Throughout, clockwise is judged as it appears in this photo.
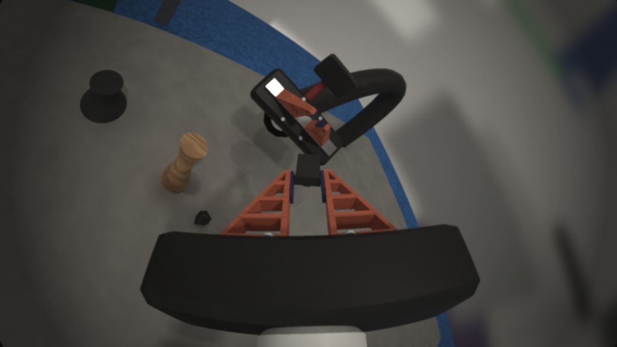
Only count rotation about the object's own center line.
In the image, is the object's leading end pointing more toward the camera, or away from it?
away

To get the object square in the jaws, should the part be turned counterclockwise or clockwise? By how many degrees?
counterclockwise, 5.9°

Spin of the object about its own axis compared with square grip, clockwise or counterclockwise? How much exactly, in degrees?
clockwise, 5.9°
